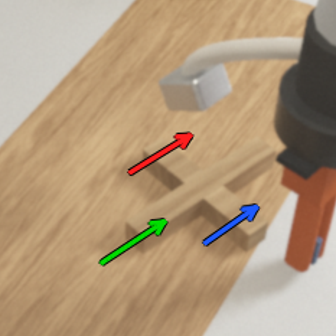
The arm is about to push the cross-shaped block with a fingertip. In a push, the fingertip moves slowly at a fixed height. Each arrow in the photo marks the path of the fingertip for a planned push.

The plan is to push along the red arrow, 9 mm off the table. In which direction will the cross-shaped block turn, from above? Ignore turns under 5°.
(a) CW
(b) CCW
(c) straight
a
